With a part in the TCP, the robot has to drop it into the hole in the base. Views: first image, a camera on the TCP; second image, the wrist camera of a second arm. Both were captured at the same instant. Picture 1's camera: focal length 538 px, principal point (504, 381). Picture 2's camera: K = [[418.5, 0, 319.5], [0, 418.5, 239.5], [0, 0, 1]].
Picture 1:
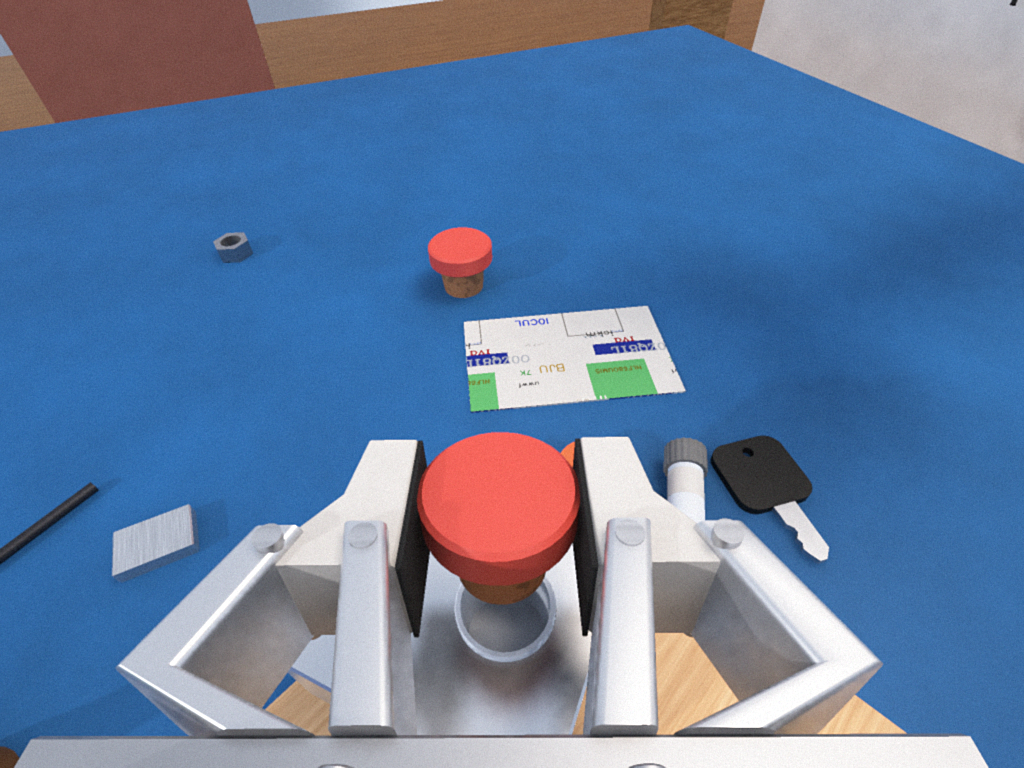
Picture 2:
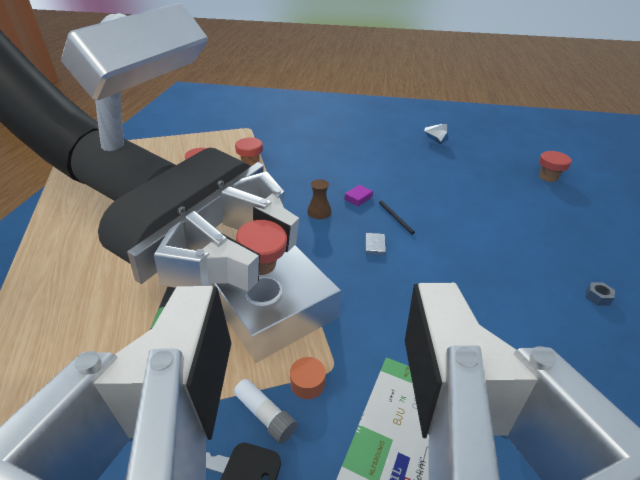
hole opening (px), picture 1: (505, 603)
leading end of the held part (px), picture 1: (502, 561)
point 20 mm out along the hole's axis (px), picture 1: (502, 568)
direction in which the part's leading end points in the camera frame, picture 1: [0.02, 0.78, 0.63]
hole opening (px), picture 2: (263, 289)
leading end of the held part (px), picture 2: (260, 263)
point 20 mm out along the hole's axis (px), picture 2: (261, 267)
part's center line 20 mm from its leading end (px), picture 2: (261, 240)
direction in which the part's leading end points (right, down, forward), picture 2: [-0.13, 0.72, 0.68]
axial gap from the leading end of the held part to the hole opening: 23.2 mm
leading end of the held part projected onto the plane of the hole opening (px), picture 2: (263, 289)
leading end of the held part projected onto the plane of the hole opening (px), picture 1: (505, 604)
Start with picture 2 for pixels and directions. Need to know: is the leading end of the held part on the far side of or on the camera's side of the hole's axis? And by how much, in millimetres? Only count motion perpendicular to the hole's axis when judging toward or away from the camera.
0.0 mm
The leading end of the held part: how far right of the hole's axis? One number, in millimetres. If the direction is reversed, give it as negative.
0.0
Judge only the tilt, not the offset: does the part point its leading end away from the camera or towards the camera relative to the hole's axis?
away
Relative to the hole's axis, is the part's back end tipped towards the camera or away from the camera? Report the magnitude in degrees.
towards, 5°
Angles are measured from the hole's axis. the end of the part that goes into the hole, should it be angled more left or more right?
right
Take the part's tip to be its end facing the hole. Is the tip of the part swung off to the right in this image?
No.
